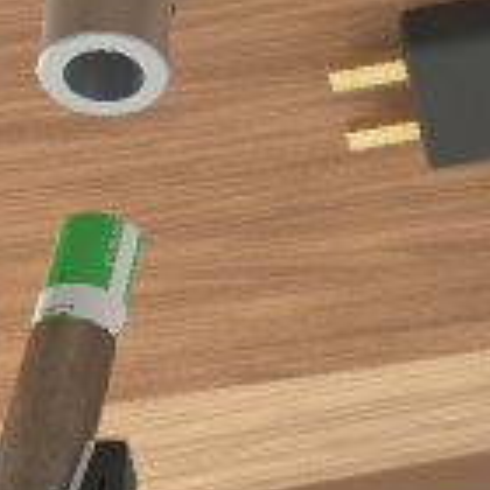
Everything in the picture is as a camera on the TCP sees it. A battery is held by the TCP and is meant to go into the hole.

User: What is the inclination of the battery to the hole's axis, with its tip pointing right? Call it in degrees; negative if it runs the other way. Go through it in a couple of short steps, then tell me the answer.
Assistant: Tip at (101, 233)
30 mm back along its center line: (45, 447)
If it were straight, that would be at (87, 445)
The difference has a component of 41.9 px left
At about 9.13 px/mm, that's 41.9 / 9.13 = 4.6 mm
Its tail end leans asin(4.6 / 30) = 9° that way, so its tip points right
Answer: 9
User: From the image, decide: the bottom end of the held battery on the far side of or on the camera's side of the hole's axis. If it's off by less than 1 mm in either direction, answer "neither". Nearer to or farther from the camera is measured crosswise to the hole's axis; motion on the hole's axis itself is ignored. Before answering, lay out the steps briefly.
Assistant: Tip at (101, 233), hole at (104, 76)
Gap along the axis ≈ 25.1 mm
Pushed straight in, it lands at (111, 89)
Its miss has a component of 12.9 px away from the camera
Scale that way ≈ 4.64 px/mm
Offset = 12.9 / 4.64 = 2.8 mm
Answer: far side
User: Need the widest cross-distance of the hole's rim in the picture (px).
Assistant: 82
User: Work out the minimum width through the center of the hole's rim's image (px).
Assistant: 52
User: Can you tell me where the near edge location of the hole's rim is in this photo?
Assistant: (105, 49)
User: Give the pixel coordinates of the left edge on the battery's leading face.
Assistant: (62, 227)
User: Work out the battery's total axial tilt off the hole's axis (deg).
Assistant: 9
